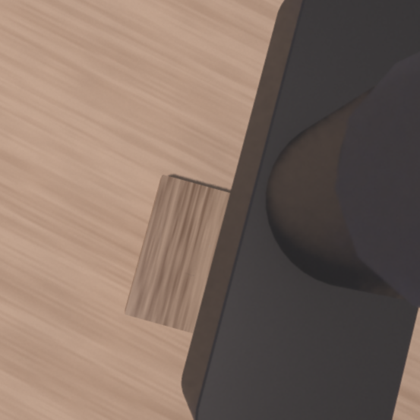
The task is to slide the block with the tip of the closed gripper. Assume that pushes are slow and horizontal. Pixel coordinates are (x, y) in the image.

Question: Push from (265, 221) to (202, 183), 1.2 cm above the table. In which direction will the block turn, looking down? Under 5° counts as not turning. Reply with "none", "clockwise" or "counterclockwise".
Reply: counterclockwise
